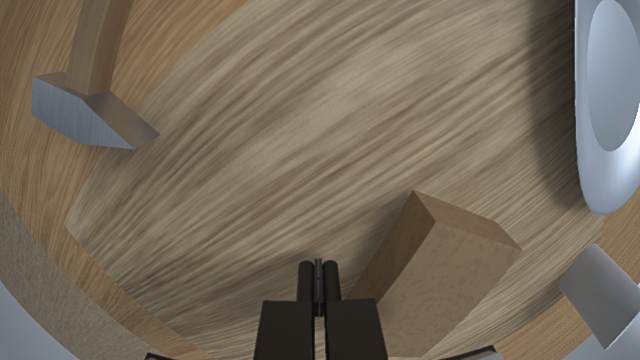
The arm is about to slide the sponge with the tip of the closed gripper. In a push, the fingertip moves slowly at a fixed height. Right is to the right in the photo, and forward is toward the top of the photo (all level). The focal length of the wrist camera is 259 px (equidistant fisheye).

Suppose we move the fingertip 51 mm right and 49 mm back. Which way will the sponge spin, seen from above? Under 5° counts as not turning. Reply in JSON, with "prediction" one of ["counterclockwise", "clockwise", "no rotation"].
{"prediction": "counterclockwise"}

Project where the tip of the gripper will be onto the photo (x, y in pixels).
(402, 318)

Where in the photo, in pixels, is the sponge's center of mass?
(421, 292)

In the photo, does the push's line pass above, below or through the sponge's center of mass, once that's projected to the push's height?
Below it

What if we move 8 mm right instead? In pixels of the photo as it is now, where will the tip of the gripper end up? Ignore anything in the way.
(335, 265)
